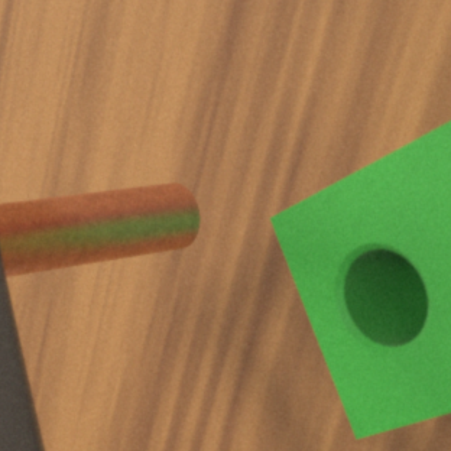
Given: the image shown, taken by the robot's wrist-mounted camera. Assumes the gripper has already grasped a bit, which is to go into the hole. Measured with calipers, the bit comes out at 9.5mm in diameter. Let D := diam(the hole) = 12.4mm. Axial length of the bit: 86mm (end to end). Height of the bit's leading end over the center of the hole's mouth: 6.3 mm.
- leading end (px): (181, 215)
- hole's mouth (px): (380, 298)
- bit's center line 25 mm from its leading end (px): (40, 235)
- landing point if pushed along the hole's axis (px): (213, 210)

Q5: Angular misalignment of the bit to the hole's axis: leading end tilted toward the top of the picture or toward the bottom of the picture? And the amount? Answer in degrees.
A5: 0 deg

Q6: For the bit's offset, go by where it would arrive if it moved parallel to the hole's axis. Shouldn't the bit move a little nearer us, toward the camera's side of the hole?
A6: Yes

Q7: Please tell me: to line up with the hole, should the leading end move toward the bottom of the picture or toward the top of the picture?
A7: down

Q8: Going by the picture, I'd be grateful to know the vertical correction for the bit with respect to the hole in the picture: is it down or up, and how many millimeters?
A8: Down, 15.5 mm
